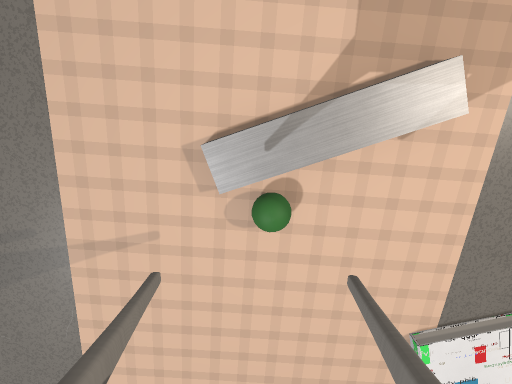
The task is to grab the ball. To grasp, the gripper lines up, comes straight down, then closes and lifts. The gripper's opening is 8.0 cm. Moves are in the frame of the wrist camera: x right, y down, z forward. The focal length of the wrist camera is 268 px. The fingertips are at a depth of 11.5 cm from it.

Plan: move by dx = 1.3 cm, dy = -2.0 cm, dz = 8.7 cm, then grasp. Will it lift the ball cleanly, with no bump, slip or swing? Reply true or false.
true
